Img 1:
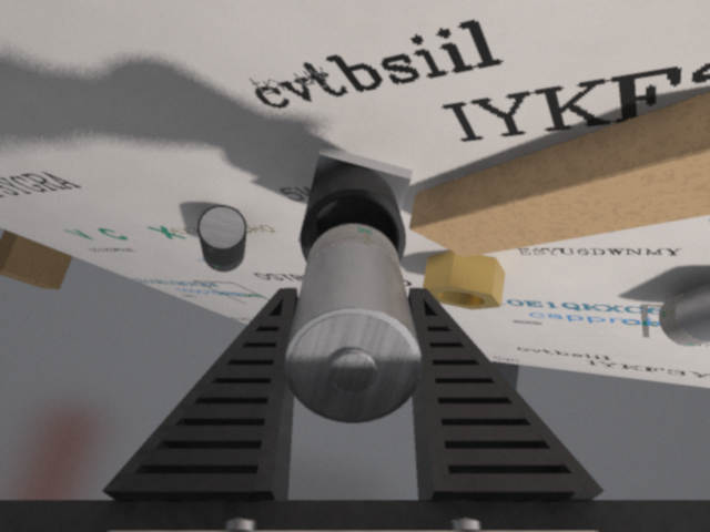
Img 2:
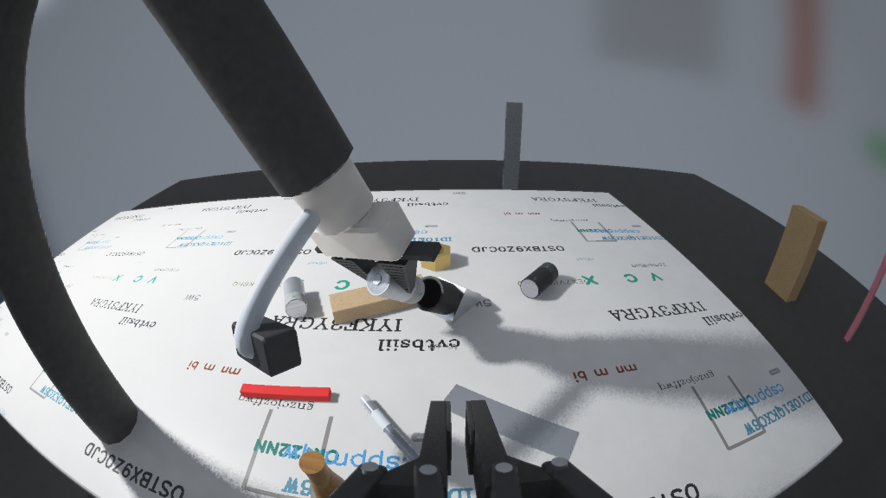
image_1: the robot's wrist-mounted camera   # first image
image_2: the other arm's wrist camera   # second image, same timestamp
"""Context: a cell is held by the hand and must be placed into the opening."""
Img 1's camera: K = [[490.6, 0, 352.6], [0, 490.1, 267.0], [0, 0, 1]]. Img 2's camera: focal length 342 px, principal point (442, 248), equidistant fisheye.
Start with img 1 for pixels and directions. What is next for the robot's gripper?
It's lined up and straight, so slide it straight in.
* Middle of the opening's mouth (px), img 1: (353, 240)
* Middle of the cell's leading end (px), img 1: (353, 267)
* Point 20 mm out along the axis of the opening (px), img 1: (353, 263)
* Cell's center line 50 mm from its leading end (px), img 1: (353, 369)
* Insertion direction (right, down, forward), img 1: [0.00, -0.38, 0.92]
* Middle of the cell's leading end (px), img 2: (413, 289)
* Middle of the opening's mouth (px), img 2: (427, 293)
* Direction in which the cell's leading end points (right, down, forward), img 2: [0.50, 0.26, 0.83]
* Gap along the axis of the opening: 25 mm
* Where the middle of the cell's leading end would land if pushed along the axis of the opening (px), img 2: (427, 294)
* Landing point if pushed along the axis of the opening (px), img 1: (353, 238)
